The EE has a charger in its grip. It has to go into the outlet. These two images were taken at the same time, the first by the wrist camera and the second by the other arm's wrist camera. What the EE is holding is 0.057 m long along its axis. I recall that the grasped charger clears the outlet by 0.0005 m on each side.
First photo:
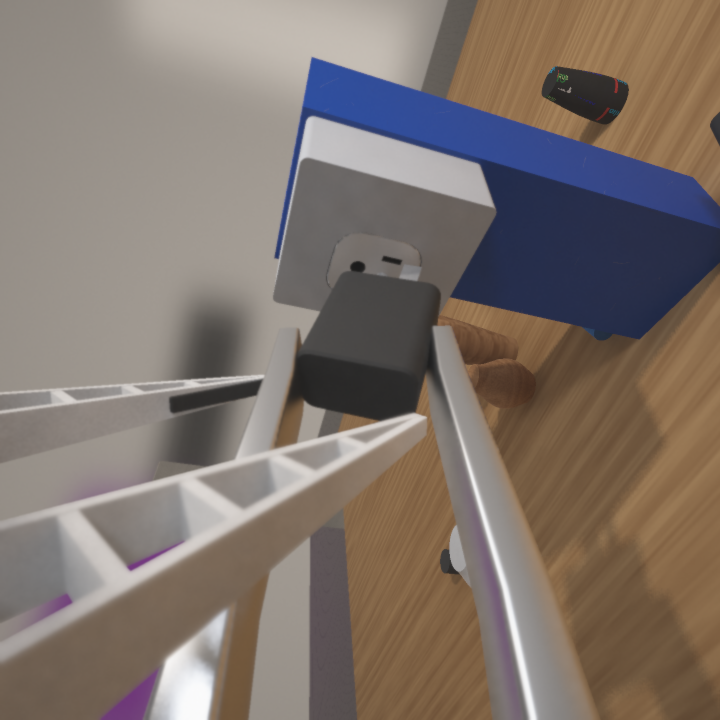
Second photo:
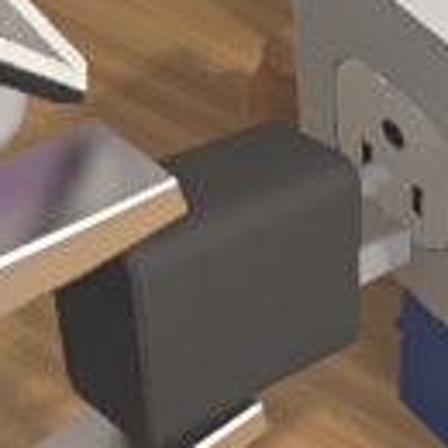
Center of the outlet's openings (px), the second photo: (392, 158)
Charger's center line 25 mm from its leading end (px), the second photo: (269, 252)
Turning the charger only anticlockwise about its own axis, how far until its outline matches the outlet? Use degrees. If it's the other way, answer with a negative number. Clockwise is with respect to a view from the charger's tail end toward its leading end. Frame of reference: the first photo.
-17.0
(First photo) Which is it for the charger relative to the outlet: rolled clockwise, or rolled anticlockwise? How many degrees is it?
17.0 degrees anticlockwise
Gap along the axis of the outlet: 2.3 mm
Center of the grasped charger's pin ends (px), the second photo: (382, 202)
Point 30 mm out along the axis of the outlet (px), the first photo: (375, 328)
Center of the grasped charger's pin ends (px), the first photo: (398, 279)
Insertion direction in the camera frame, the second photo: [0.77, -0.55, 0.33]
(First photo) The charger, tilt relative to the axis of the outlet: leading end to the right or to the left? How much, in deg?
15.5 degrees right
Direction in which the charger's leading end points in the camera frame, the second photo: [0.74, -0.38, 0.56]
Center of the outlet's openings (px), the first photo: (373, 270)
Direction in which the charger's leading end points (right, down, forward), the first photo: [0.27, -0.67, 0.69]
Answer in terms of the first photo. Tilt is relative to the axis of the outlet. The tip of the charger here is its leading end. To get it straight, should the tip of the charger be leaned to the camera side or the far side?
Lean it 6.3° to the camera side.
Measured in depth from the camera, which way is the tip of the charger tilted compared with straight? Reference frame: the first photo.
Away from the camera
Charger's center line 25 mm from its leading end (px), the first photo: (382, 321)
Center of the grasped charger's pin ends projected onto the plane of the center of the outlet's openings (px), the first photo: (397, 275)
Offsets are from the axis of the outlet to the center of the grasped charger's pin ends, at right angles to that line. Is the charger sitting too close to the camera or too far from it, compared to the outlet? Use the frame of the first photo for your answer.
Too far
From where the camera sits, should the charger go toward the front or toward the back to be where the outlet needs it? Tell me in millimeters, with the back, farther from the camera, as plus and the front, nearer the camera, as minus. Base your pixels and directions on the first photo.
-3.1 mm
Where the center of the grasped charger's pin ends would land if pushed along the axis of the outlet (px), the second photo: (392, 195)
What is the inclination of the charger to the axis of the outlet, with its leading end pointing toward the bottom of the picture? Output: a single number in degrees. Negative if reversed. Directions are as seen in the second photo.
8.5
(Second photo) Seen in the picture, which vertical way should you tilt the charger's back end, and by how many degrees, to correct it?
Down, 8.5°
